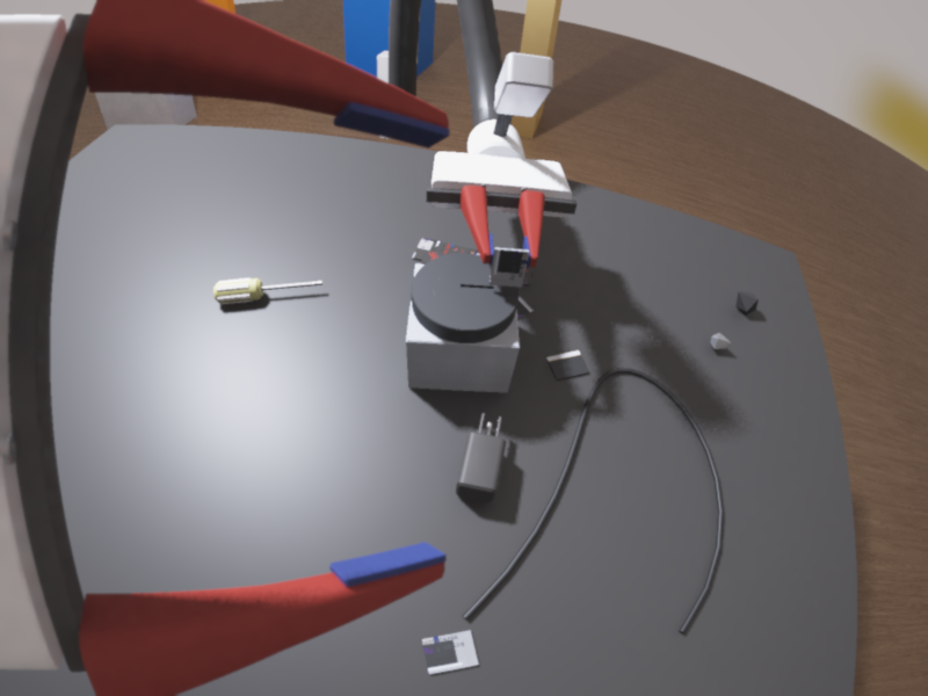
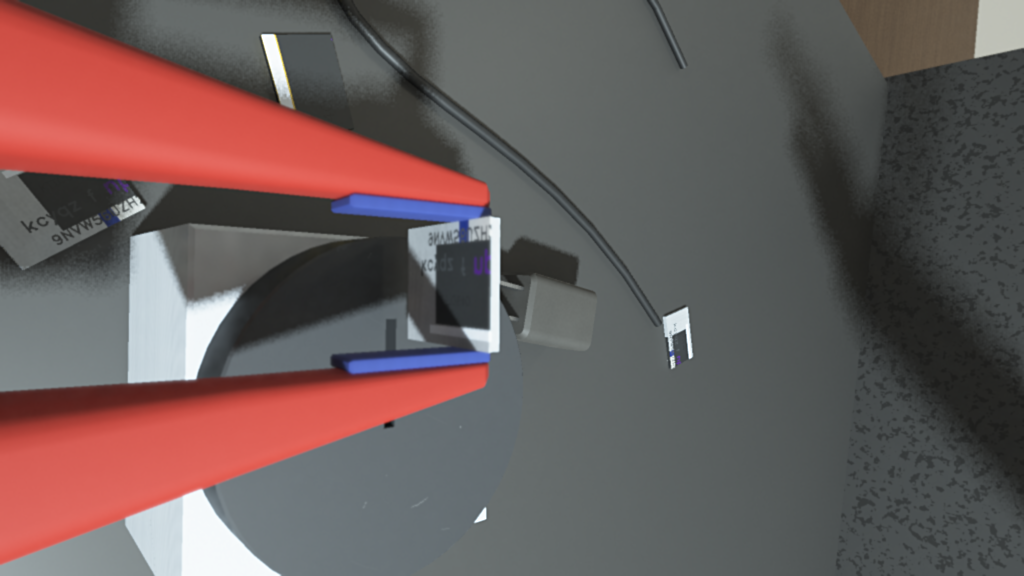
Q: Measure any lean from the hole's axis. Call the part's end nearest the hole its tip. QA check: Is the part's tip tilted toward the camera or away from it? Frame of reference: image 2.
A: The tip is tilted 5.9° away from the camera.
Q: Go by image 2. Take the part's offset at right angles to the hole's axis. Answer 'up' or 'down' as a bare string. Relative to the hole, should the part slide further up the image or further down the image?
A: down
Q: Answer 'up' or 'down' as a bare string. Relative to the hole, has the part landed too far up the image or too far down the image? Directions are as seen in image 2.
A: up
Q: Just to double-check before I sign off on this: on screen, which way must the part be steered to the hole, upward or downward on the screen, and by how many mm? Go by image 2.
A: Downward, 20.3 mm
